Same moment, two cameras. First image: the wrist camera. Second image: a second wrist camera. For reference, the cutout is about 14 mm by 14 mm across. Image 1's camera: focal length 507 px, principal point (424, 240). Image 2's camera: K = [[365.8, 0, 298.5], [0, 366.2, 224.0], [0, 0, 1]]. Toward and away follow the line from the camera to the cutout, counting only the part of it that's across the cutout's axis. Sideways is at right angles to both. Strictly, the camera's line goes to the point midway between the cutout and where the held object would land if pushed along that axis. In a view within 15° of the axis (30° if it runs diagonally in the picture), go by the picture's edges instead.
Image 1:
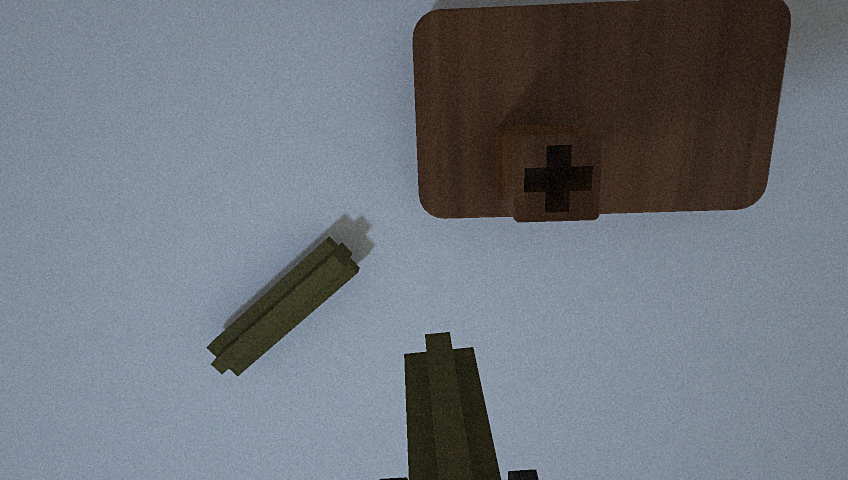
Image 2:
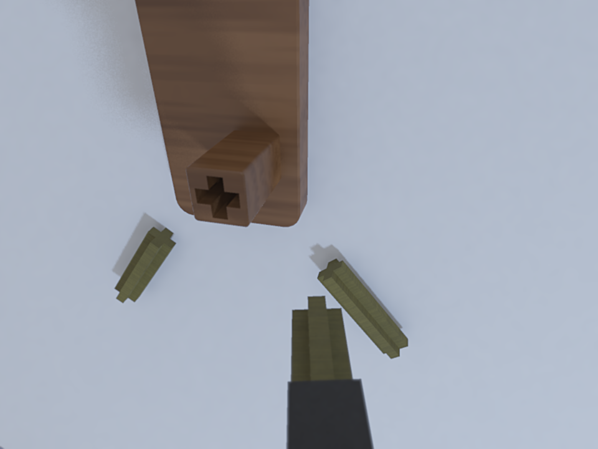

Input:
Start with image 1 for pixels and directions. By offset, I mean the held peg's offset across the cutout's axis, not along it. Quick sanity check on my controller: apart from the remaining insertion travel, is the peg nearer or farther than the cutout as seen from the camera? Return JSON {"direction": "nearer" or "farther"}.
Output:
{"direction": "farther"}
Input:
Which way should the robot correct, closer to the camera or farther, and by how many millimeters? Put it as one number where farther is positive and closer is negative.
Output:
-23 mm
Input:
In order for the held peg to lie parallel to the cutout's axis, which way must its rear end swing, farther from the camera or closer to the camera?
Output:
Closer
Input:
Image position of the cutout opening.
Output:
(558, 179)
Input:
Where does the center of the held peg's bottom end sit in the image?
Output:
(439, 359)
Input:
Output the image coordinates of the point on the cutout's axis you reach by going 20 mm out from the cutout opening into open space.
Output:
(585, 197)
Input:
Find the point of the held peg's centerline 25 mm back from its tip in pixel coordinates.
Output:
(453, 470)
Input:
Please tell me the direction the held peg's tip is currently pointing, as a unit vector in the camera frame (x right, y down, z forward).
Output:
[-0.06, -0.50, 0.86]
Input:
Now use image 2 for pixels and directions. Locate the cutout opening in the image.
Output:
(217, 198)
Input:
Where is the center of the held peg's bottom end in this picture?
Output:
(316, 315)
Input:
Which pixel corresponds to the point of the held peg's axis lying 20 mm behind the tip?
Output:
(321, 374)
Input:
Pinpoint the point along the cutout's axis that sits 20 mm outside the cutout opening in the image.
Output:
(183, 235)
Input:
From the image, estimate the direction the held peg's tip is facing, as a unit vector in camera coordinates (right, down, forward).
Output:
[-0.01, -0.46, 0.89]
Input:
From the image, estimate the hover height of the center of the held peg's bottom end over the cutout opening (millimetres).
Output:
14 mm
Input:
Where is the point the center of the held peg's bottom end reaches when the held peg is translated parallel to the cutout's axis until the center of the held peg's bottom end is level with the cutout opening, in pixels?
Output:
(325, 282)
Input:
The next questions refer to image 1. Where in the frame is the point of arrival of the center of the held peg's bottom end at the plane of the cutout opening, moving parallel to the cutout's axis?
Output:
(439, 328)
